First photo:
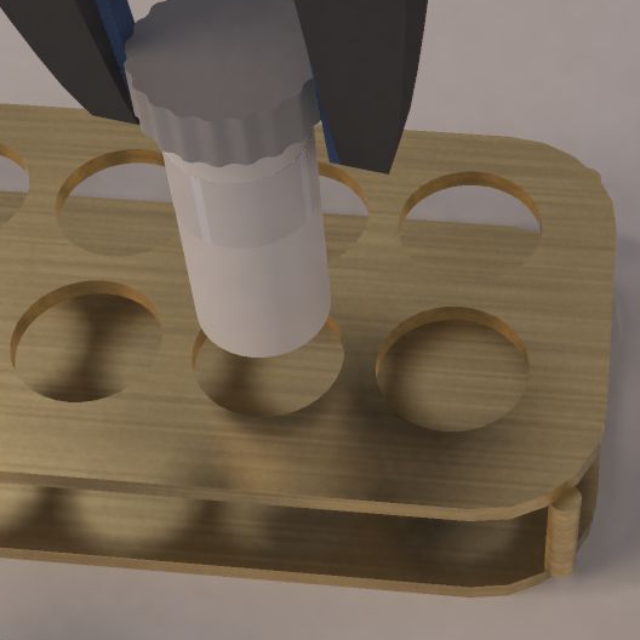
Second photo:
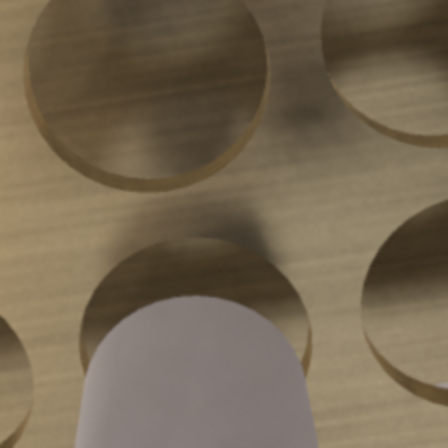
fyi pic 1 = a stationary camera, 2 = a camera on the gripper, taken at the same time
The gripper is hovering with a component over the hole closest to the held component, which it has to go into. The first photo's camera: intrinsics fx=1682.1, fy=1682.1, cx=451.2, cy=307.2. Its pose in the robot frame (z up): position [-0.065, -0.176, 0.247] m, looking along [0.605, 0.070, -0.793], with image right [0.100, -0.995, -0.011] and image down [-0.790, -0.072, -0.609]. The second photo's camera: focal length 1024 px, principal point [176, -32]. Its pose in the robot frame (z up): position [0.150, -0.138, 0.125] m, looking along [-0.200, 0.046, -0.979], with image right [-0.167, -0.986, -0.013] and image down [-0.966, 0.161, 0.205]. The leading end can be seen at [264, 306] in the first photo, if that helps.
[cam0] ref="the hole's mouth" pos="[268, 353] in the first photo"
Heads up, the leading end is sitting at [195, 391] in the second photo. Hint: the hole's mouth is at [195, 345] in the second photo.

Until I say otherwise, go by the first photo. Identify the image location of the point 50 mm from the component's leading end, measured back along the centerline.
[229, 78]
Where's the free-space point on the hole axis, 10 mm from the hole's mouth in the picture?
[261, 315]
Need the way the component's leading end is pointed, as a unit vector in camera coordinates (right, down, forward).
[0.01, 0.61, 0.79]
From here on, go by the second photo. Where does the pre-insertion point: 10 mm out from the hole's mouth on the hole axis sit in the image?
[196, 404]
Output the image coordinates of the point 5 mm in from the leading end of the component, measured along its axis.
[195, 425]
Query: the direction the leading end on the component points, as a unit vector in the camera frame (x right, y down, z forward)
[0.01, -0.21, 0.98]
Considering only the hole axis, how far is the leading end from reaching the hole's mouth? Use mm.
10 mm
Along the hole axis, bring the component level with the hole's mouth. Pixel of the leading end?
[194, 331]
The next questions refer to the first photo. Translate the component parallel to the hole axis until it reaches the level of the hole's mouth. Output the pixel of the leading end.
[270, 345]
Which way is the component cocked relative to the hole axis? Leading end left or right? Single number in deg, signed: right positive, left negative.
0
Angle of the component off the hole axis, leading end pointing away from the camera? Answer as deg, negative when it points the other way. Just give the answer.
0
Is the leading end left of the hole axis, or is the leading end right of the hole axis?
Right
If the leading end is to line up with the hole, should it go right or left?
Left
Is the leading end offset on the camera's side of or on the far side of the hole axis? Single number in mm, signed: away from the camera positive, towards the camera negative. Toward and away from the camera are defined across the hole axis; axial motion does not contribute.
1
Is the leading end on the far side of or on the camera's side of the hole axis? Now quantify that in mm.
Far side, 1 mm
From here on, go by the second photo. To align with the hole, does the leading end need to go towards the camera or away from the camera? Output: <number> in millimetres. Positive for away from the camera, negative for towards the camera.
2
